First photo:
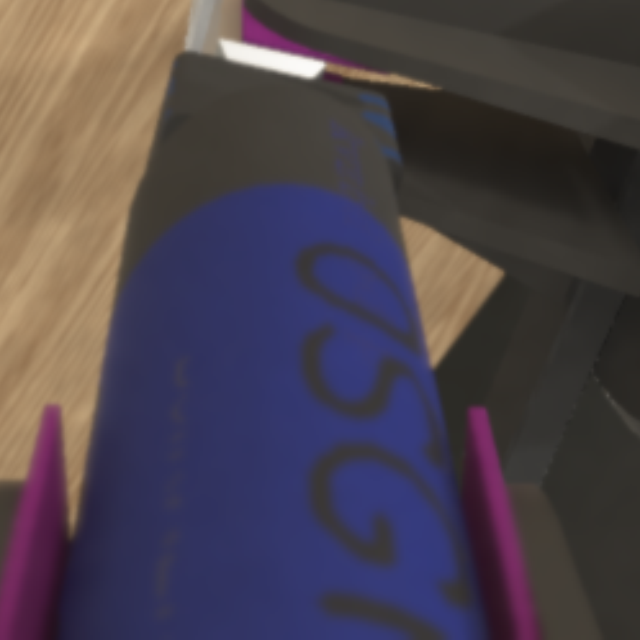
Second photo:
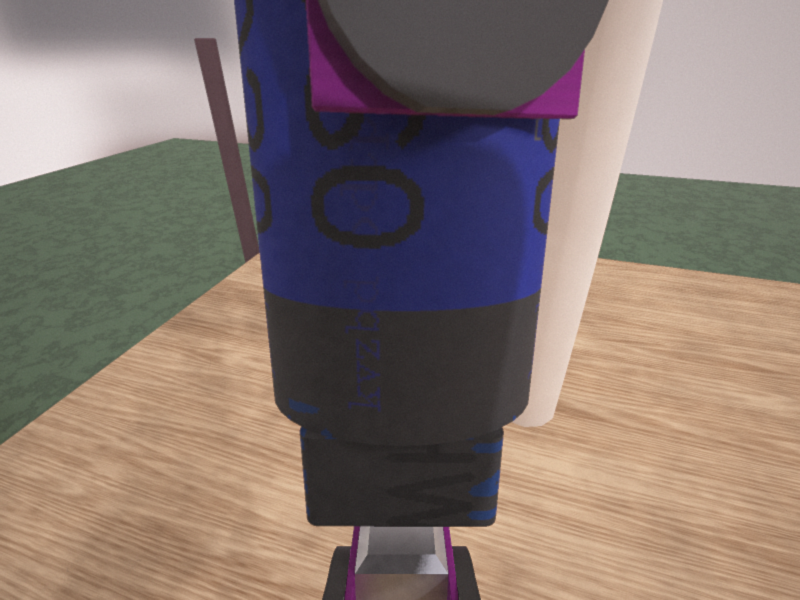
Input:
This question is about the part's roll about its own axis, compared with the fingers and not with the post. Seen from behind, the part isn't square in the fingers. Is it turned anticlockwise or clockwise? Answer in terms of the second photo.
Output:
clockwise
